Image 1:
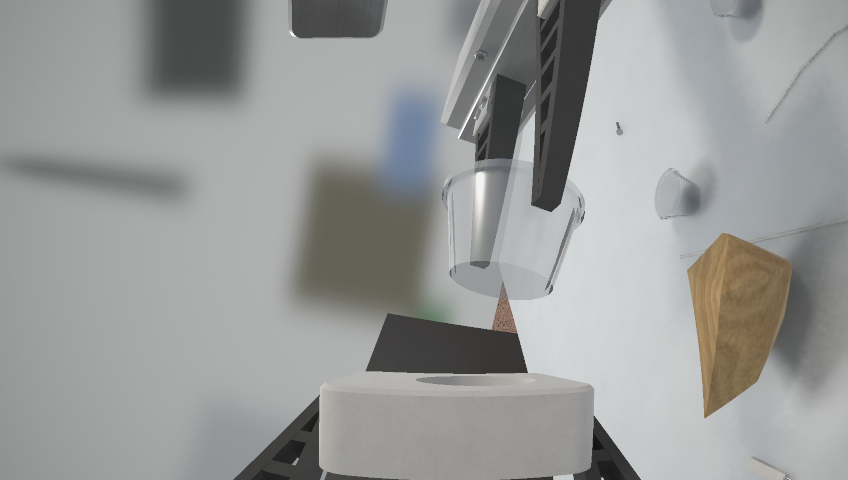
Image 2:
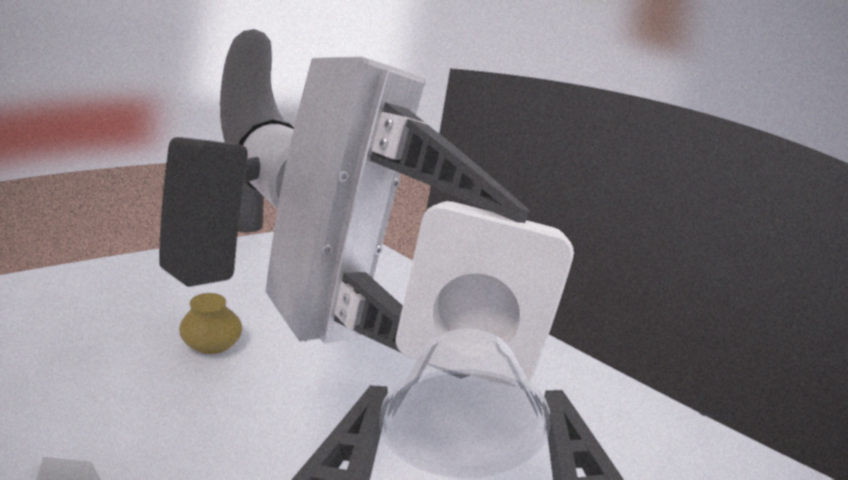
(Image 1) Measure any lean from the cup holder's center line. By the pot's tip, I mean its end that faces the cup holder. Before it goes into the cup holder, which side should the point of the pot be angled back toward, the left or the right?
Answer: It should be angled back toward the right.

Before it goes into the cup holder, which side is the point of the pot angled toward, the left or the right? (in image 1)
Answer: It's angled toward the left.

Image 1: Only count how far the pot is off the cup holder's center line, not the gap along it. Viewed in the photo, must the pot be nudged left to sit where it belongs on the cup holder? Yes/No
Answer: Yes

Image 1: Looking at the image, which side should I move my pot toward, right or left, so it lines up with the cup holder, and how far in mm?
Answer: Left, 6 mm

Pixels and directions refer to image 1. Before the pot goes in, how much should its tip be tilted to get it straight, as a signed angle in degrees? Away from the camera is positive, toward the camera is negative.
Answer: +10°

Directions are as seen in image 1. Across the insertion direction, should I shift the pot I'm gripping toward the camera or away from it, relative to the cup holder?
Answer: I should shift it toward the camera.

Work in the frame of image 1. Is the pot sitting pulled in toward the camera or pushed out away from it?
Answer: Pushed out away from the camera, 2 mm.
